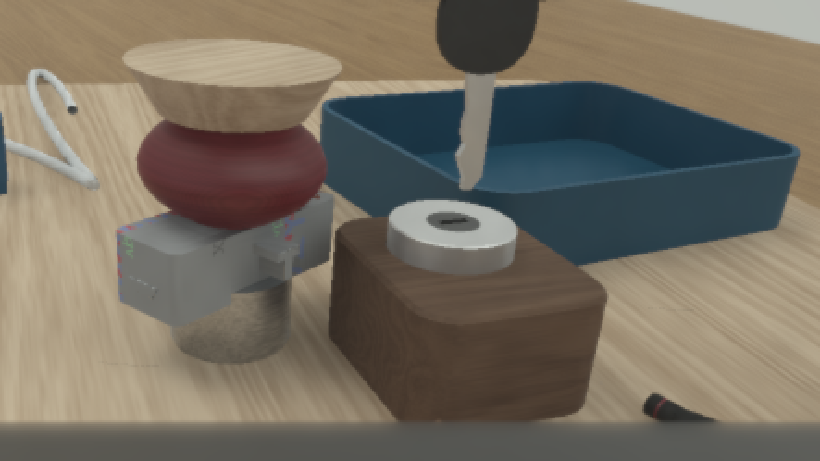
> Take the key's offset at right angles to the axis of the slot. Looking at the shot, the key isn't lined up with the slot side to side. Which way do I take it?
Left
